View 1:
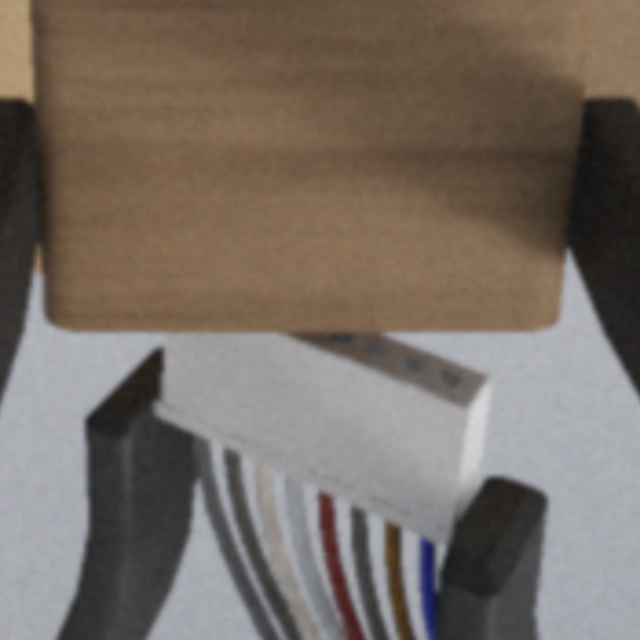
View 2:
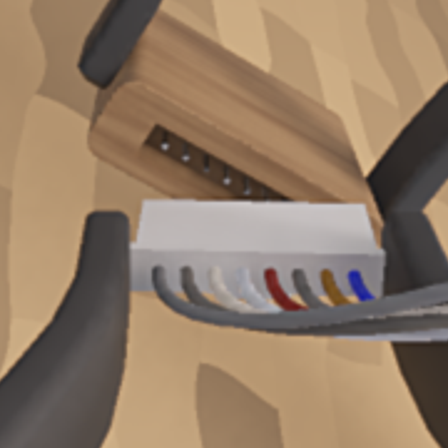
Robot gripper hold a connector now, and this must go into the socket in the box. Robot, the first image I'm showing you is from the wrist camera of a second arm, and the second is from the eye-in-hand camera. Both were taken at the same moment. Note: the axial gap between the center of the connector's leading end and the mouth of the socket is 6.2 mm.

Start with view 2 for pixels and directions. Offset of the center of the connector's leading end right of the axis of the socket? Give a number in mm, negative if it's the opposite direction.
2
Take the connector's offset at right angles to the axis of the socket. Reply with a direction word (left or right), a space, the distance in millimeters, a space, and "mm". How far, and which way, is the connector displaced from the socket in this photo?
right 2 mm
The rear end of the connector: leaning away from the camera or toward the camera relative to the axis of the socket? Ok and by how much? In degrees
Toward, 3°
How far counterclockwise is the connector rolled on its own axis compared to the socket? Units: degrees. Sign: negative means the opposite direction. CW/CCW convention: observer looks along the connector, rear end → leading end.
31
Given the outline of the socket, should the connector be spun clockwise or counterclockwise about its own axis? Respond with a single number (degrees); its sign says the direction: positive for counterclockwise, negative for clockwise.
-31
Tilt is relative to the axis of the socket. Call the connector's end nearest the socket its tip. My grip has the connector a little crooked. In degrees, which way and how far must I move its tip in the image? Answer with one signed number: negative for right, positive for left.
2°
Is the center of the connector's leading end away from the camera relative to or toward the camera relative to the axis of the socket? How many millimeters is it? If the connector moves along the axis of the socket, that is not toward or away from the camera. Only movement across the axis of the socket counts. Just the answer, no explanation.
Away, 3 mm
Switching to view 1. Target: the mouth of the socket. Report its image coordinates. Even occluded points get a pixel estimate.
x=298, y=286
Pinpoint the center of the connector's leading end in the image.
x=325, y=329
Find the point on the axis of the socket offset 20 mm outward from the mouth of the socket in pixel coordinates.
x=293, y=434
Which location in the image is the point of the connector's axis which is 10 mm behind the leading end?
x=317, y=403
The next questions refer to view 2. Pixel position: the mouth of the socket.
x=237, y=190
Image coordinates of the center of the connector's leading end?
x=253, y=219
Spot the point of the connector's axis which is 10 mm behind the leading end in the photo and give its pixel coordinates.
x=254, y=247
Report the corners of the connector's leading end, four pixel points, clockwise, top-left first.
x=144, y=199, x=363, y=203, x=361, y=239, x=144, y=235
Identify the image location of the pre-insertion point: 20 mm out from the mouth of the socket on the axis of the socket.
x=244, y=250
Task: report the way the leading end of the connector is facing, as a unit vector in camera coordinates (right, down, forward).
[0.03, -0.33, 0.94]
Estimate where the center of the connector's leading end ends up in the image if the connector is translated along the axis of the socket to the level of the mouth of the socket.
x=250, y=202
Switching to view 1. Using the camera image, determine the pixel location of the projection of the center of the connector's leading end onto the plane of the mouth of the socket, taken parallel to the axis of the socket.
x=327, y=282
